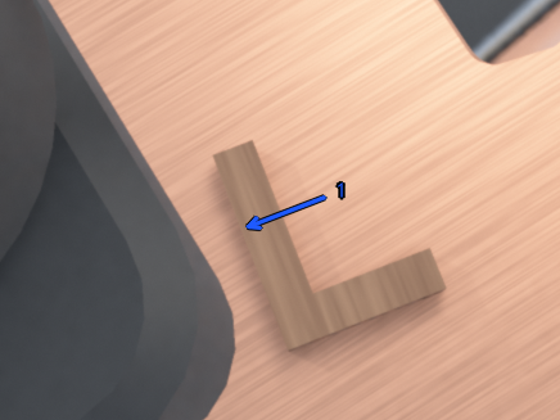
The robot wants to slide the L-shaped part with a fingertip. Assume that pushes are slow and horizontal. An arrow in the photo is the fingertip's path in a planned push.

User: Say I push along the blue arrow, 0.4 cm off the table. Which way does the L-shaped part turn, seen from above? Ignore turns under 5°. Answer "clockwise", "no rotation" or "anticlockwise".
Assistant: anticlockwise
